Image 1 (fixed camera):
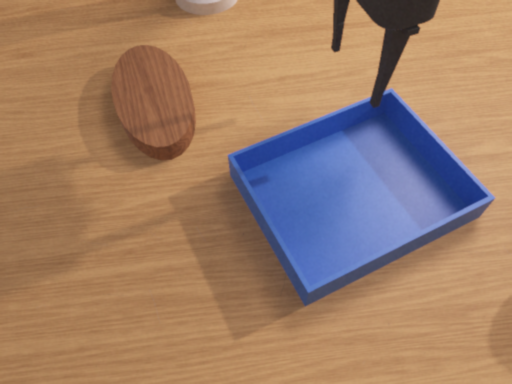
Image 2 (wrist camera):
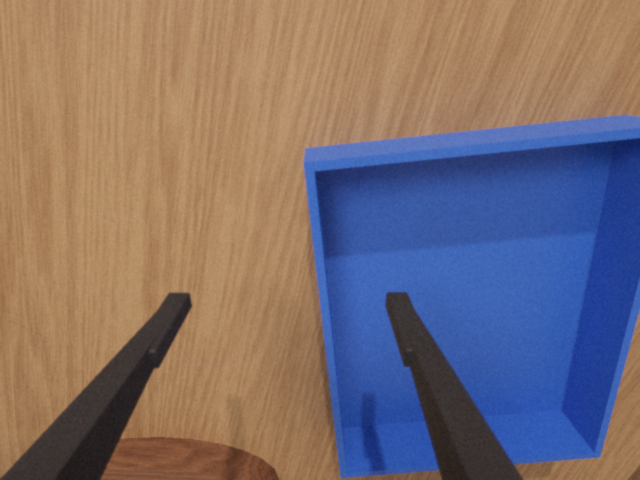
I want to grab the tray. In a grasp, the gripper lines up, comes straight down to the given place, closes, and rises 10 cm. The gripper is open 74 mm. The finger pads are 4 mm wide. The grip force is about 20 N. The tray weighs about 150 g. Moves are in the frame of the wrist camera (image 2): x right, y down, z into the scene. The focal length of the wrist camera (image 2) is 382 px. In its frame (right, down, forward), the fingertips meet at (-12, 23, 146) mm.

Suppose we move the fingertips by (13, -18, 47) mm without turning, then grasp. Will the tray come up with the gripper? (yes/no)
yes
